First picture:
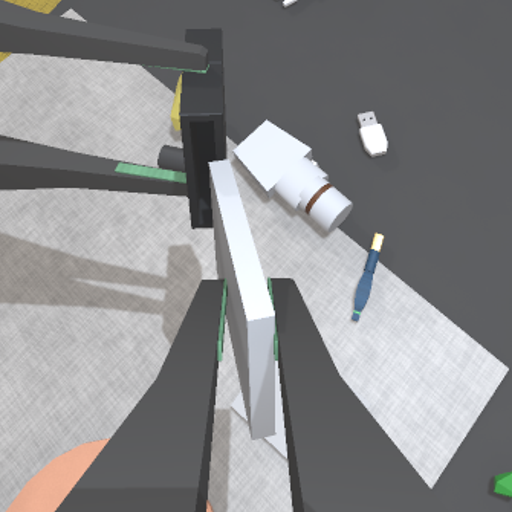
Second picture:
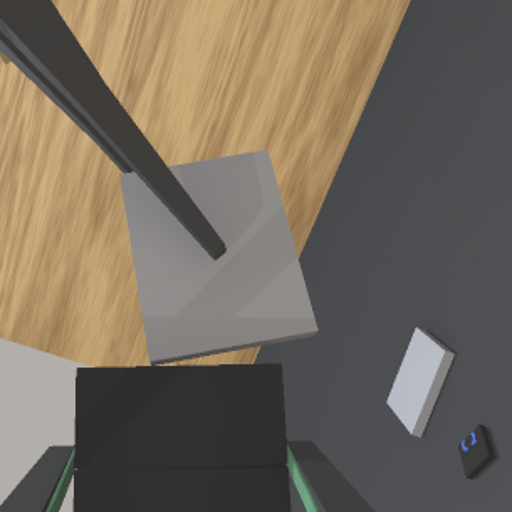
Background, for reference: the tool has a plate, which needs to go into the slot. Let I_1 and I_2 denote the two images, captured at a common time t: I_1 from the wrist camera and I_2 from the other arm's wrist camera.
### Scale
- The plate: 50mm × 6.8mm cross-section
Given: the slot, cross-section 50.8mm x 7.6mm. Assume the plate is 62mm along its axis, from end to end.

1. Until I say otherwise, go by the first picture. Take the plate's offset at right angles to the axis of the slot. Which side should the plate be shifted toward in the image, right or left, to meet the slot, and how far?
Left, 5.8 mm
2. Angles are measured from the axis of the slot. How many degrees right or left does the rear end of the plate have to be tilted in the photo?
9° left.
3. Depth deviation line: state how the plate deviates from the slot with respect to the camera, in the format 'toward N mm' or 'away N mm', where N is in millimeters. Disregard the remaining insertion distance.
away 16.0 mm
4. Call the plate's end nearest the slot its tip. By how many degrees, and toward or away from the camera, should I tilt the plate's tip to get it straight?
10 degrees, toward the camera.
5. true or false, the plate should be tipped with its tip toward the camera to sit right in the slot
true
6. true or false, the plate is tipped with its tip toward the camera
false
